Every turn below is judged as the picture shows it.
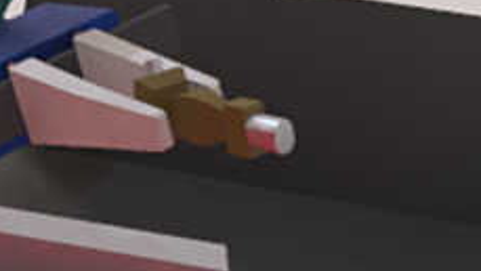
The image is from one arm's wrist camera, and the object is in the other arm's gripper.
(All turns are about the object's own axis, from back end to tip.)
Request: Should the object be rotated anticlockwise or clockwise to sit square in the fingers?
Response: anticlockwise
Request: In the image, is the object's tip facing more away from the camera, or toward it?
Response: toward
